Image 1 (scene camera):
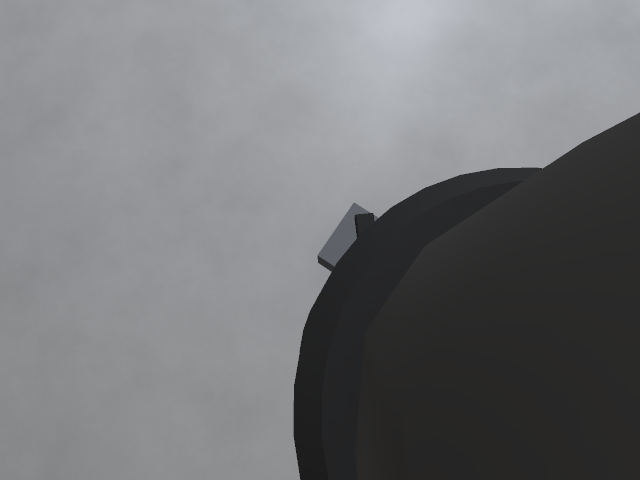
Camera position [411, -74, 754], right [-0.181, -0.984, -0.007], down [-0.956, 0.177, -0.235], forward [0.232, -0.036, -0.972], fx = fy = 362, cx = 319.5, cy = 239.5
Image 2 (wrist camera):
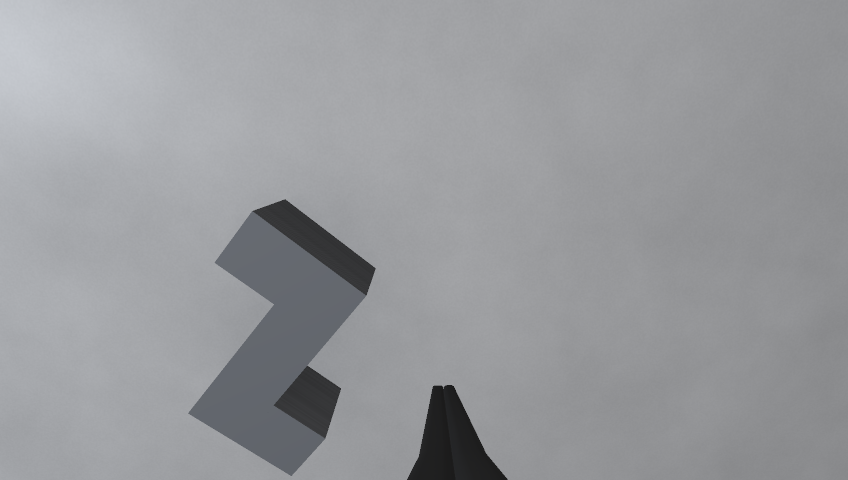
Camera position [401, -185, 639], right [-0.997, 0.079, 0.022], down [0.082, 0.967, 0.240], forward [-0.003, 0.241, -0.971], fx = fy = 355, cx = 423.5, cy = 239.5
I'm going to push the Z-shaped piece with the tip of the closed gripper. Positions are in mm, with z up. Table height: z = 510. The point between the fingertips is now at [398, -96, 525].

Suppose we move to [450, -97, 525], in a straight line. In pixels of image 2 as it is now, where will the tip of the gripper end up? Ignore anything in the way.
[304, 409]

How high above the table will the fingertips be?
15 mm

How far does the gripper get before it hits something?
About 37 mm
